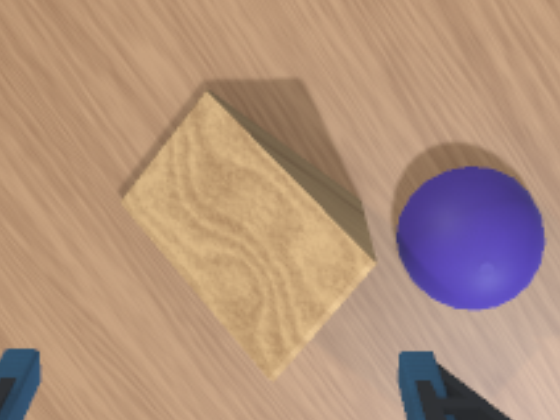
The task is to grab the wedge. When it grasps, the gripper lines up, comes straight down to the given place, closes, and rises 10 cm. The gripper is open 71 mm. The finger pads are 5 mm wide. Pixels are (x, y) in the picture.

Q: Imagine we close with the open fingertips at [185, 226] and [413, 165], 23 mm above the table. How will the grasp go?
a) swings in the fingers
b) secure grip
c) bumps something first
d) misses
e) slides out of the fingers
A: e
